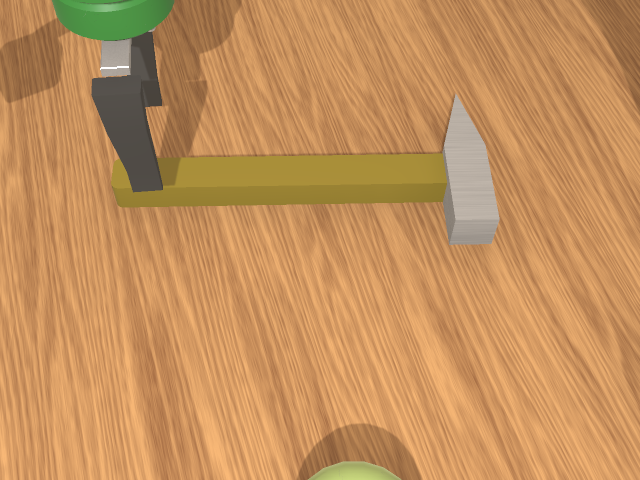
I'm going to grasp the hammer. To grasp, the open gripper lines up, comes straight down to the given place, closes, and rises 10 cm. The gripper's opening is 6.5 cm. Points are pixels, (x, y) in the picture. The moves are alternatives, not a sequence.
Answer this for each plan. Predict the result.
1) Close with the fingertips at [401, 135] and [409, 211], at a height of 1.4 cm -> It's held firmly, and lifts cleanly.
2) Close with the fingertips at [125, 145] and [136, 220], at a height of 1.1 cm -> It swings in the fingers, since they grip too far from its center of mass.
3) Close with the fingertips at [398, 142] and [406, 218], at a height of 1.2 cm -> It's held firmly, and lifts cleanly.
